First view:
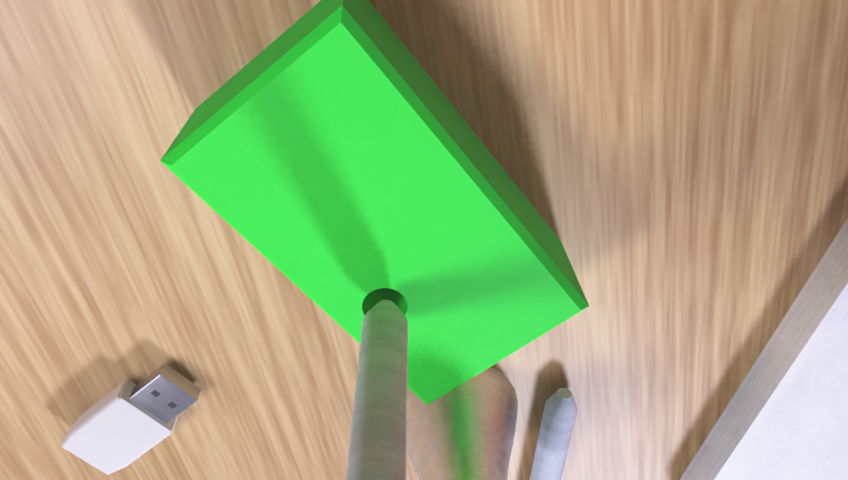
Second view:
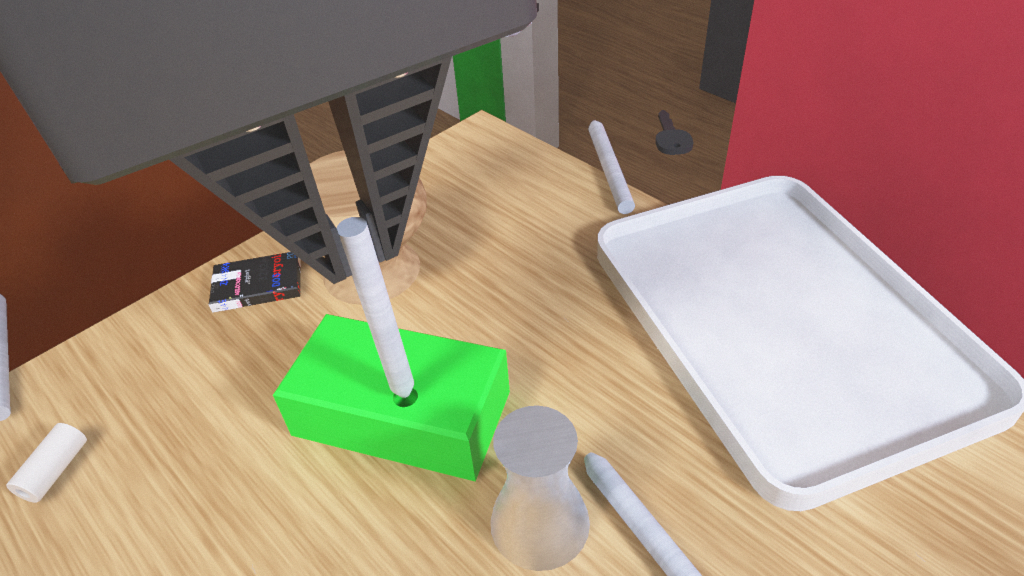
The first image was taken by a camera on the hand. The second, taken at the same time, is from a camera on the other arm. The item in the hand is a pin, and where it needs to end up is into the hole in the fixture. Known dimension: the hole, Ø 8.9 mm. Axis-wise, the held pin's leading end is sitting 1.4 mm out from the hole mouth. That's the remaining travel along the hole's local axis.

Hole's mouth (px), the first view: (384, 306)
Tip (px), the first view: (386, 308)
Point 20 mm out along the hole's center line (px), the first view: (385, 375)
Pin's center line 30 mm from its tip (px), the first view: (379, 421)
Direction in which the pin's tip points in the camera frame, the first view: [-0.01, -0.50, 0.86]
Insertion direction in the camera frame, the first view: [-0.05, -0.51, 0.86]
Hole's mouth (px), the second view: (405, 396)
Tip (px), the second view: (404, 393)
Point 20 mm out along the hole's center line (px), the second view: (396, 360)
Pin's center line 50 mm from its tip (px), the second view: (373, 295)
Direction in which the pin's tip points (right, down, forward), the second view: [0.09, 0.70, 0.71]
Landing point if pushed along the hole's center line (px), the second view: (405, 395)
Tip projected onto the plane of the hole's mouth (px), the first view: (386, 304)

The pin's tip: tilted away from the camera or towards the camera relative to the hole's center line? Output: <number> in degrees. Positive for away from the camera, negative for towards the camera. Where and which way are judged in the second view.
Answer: 0.4

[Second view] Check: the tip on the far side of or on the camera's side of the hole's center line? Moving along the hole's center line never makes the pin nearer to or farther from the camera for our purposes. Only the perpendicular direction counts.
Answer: Far side

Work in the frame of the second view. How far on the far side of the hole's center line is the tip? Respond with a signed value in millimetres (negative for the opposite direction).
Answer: 0.7

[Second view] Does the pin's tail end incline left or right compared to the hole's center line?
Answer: Left

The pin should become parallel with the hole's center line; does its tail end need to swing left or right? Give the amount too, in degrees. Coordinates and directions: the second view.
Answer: Right, 2.2°
